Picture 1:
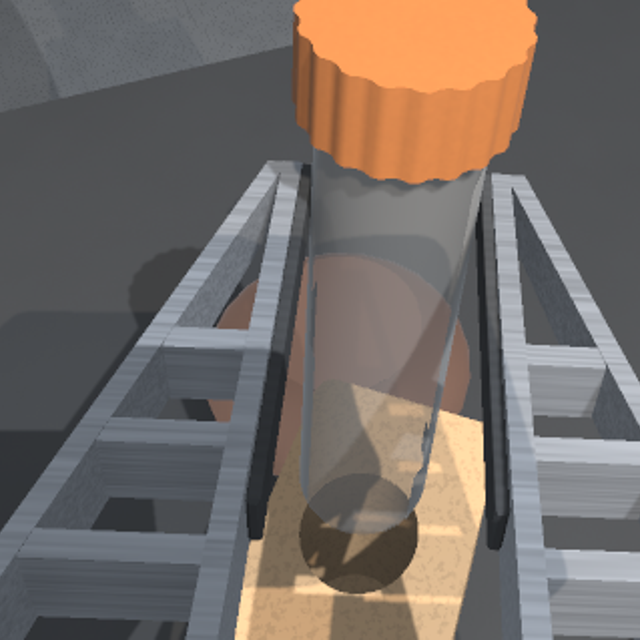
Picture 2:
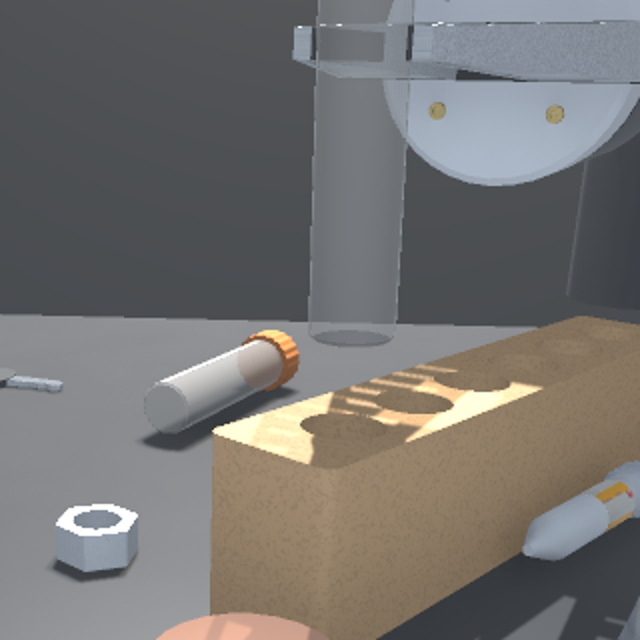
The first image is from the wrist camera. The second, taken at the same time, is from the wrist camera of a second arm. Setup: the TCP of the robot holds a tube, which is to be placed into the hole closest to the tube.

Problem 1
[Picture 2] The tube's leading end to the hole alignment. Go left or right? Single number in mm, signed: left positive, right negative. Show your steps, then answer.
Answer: Tip at (351, 338), hole at (343, 426)
Gap along the axis ≈ 19.9 mm
Pushed straight in, it lands at (345, 425)
Its miss has a component of 2.0 px right
Scale that way ≈ 4.48 px/mm
Offset = 2.0 / 4.48 = 0.4 mm
So: 0.4
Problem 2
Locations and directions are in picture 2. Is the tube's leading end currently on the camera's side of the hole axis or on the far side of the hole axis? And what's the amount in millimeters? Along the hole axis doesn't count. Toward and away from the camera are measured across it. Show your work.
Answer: Picture 2: tip at (351, 338), hole at (343, 426)
Picture 1: tip at (363, 473), hole at (359, 530)
Let g be the gap along the axis, d the offset away from picture 2's camera, and s the offset to the right in picture 2
s ≈ 0.4 mm
In picture 2 it looks 19.2 mm out along the axis: 0.95 g + 0.31 d = 19.2
In picture 1 it looks 7.6 mm out along the axis: 0.43 g - 0.84 d - 0.32 s = 7.6
Solving: g = 19.9 mm, d = 1.0 mm
So: far side, 1.0 mm
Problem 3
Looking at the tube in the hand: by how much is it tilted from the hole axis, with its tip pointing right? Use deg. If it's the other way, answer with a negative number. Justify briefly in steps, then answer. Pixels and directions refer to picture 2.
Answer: Tip at (351, 338)
50 mm back along its center line: (362, 94)
If it were straight, that would be at (368, 94)
The difference has a component of 5.9 px left
At about 5.01 px/mm, that's 5.9 / 5.01 = 1.2 mm
Its top leans asin(1.2 / 50) = 1° that way, so its tip points right
So: 1
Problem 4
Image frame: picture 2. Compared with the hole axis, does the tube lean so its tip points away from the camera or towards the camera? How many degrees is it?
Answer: towards, 1 deg
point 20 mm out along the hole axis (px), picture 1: (363, 466)
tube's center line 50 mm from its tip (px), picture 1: (388, 255)
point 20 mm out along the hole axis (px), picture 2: (349, 339)
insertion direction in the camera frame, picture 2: [-0.02, 0.94, 0.35]
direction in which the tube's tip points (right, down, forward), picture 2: [0.01, 0.94, 0.34]
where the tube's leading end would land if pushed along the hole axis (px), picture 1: (358, 537)
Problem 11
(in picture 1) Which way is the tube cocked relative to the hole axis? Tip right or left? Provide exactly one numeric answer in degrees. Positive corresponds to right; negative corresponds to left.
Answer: -1
